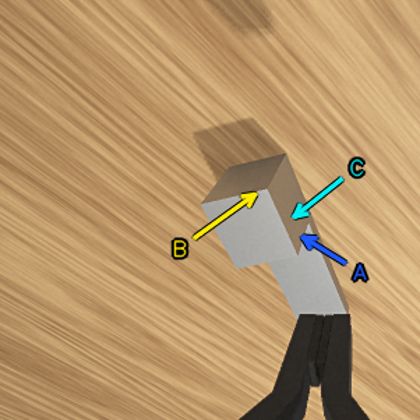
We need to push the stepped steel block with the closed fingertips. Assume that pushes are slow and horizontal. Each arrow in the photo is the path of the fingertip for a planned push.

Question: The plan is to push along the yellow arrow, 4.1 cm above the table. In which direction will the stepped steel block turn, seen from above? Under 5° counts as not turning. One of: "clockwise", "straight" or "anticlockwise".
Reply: clockwise
